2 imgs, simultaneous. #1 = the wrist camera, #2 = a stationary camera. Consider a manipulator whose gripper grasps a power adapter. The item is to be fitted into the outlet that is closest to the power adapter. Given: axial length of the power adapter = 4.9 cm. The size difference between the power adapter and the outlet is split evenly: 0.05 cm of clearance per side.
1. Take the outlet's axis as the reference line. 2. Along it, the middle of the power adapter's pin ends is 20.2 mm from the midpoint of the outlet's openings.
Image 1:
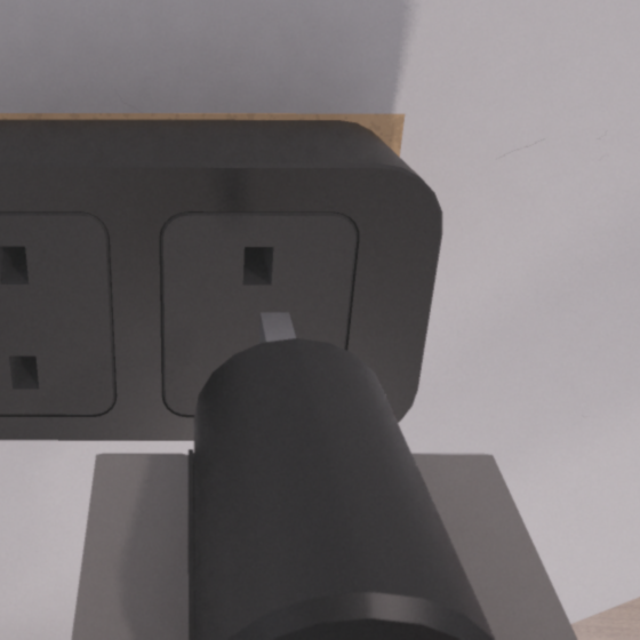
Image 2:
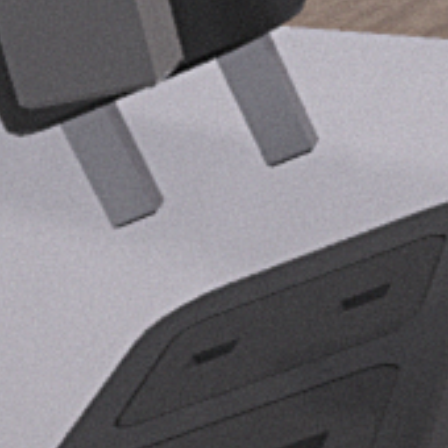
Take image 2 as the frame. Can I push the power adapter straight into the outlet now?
Yes. It's lined up and straight, so slide it straight in.
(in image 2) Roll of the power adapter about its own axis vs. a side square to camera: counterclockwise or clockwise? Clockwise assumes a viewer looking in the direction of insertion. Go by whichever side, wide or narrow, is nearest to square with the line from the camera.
Clockwise
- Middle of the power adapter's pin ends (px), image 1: (269, 393)
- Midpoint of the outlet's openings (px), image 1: (255, 321)
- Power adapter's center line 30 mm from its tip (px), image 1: (303, 575)
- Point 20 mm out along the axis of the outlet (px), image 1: (268, 393)
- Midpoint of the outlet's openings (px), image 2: (285, 326)
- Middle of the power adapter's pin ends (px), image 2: (216, 186)
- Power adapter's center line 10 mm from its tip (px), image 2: (181, 114)
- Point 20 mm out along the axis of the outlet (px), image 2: (217, 188)
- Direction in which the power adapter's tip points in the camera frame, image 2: [0.40, 0.87, 0.29]
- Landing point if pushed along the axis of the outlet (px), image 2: (285, 326)
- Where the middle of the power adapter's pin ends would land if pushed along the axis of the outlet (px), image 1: (256, 321)
